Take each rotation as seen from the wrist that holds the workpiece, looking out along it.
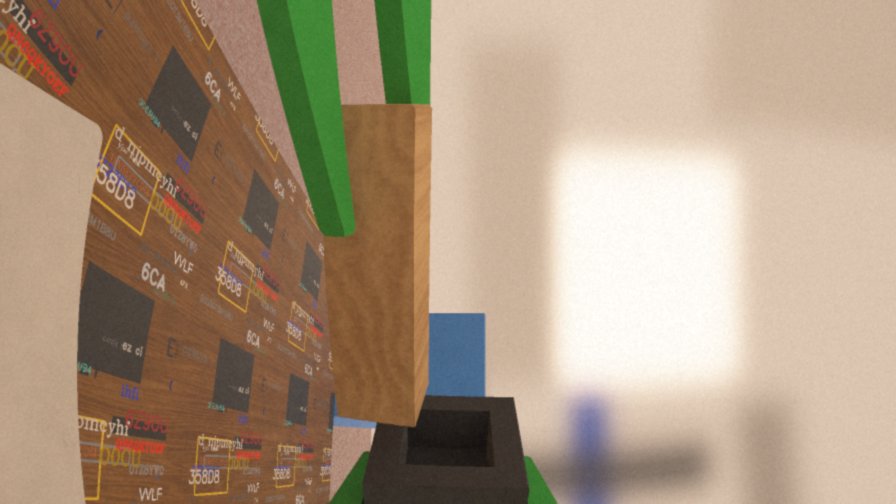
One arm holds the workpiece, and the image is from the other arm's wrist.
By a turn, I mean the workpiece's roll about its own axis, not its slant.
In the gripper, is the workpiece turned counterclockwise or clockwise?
counterclockwise
